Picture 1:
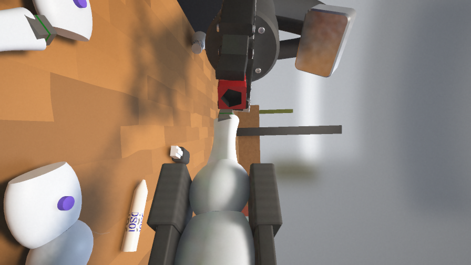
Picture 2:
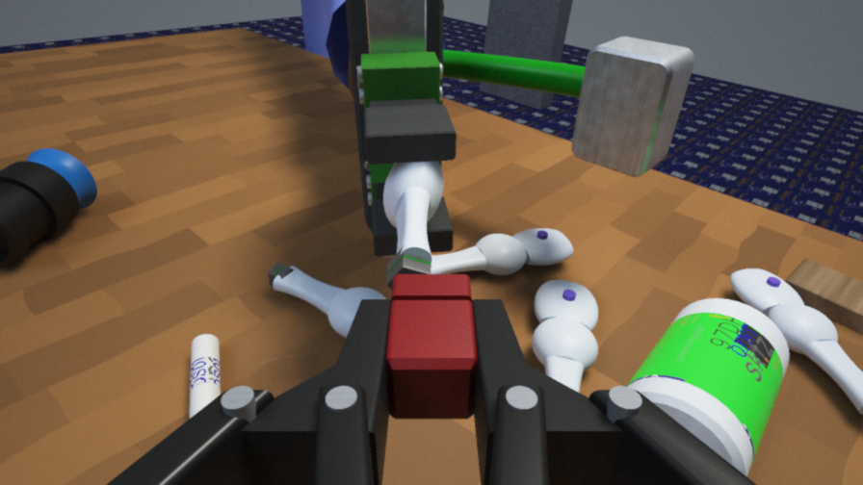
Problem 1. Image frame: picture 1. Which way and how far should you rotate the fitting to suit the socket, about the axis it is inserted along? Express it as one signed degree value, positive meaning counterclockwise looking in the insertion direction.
-20°
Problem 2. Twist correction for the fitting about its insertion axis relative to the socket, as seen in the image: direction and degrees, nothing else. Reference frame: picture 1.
clockwise 20°
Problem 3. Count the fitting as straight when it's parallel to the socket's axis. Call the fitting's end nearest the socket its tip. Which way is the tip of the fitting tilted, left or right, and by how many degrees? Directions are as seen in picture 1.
Right, 2 degrees
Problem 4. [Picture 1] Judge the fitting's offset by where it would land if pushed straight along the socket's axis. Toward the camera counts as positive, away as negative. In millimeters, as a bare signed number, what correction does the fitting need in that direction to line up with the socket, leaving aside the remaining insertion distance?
5.1
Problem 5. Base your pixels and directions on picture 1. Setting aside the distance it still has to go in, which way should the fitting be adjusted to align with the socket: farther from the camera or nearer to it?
Nearer
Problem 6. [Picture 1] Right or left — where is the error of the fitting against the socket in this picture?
Left
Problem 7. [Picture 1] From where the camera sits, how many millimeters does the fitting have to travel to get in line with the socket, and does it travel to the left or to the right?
2.8 mm, to the right
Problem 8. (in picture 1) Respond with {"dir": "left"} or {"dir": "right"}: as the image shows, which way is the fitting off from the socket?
{"dir": "left"}
